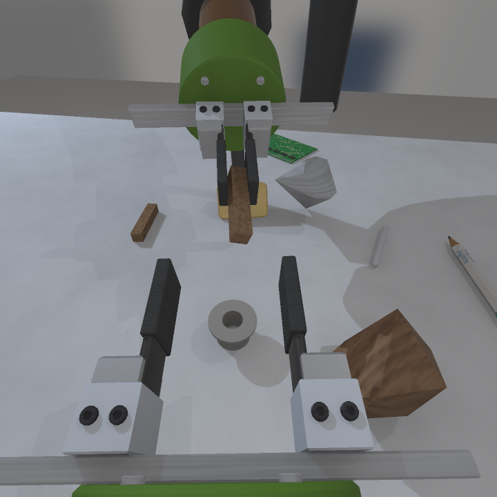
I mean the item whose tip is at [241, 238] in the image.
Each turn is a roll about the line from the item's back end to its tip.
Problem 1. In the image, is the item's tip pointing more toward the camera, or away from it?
Toward
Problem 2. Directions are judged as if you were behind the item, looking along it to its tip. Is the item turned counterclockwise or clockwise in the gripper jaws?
Counterclockwise
